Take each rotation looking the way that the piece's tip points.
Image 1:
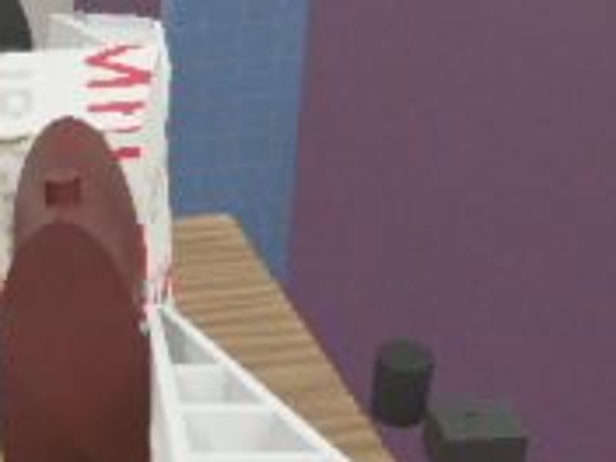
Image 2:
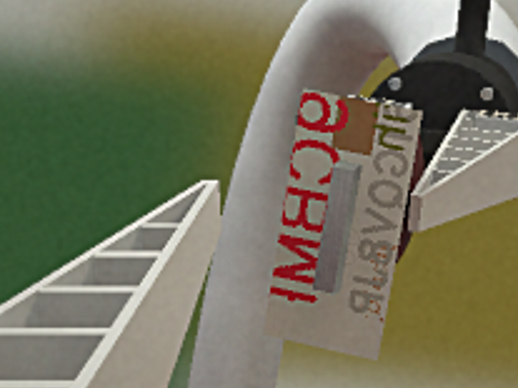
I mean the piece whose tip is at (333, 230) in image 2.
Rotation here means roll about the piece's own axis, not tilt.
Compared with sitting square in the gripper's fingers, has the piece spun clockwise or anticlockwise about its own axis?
Anticlockwise
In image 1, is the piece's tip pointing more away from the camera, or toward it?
Away
